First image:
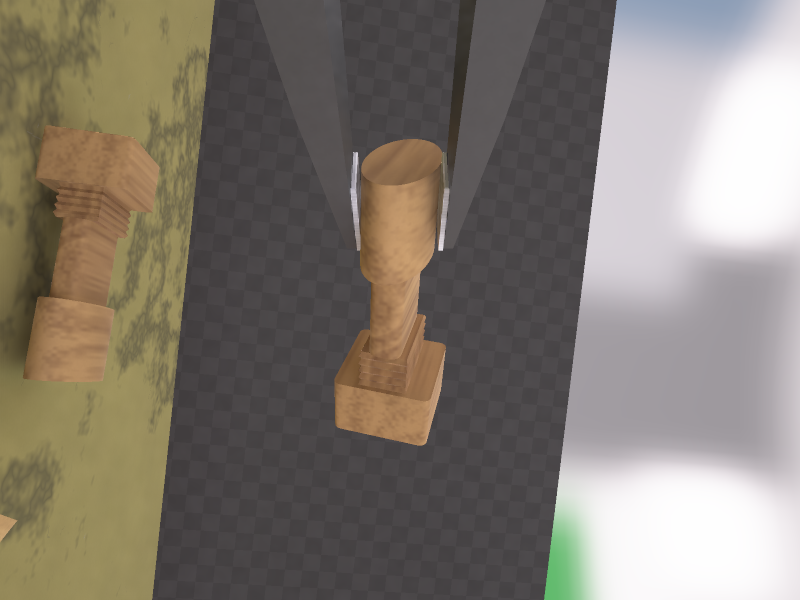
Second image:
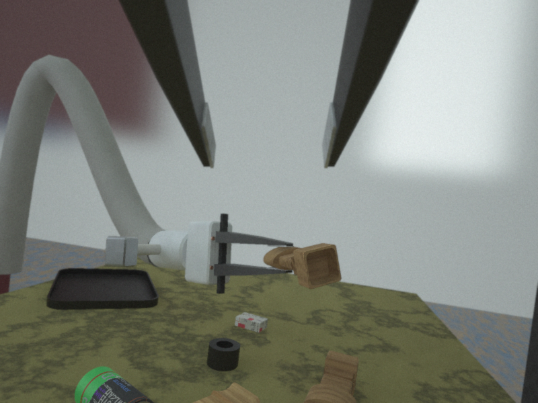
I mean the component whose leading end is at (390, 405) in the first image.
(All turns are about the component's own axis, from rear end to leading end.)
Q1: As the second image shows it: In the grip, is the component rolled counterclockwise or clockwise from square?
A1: counterclockwise
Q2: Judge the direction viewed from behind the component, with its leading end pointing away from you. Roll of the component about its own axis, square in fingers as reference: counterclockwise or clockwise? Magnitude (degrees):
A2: clockwise, 14°
